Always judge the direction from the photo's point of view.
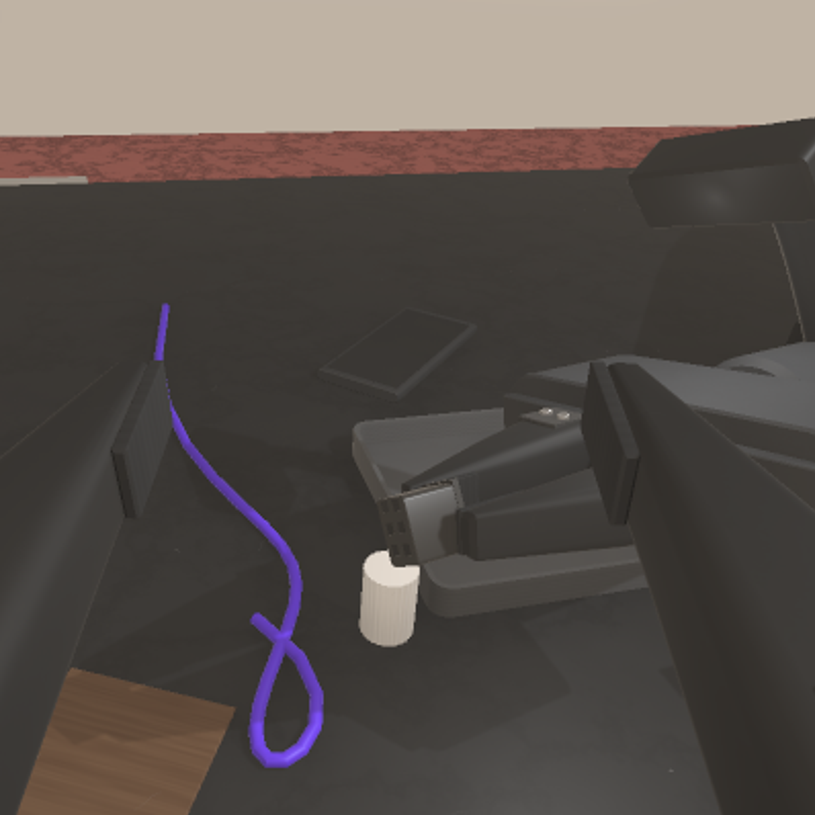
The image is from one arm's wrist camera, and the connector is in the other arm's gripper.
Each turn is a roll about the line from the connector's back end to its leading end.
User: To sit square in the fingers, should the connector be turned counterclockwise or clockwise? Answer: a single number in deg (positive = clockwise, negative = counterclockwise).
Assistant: 20
